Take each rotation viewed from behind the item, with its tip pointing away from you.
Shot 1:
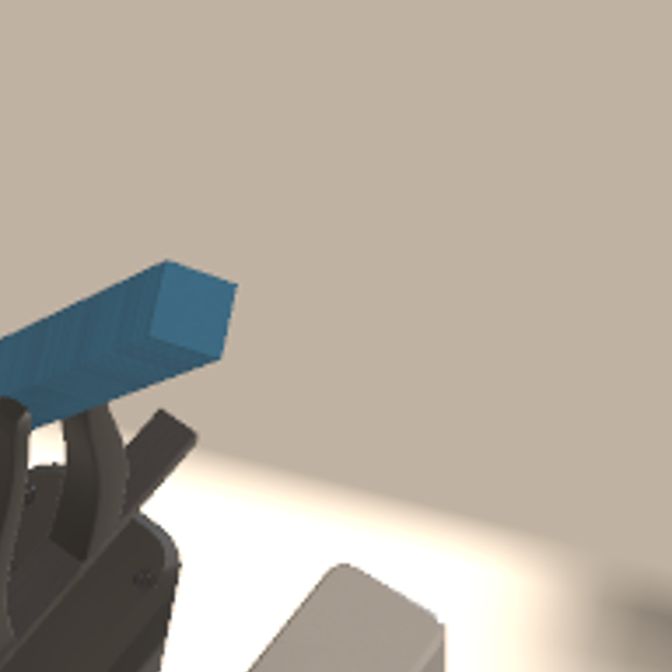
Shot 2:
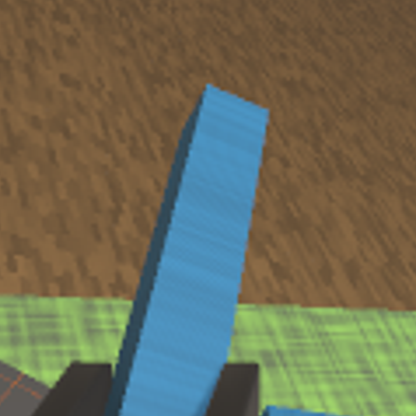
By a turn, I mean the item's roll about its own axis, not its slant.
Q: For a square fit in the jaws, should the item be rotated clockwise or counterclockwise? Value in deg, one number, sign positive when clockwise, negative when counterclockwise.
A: -29
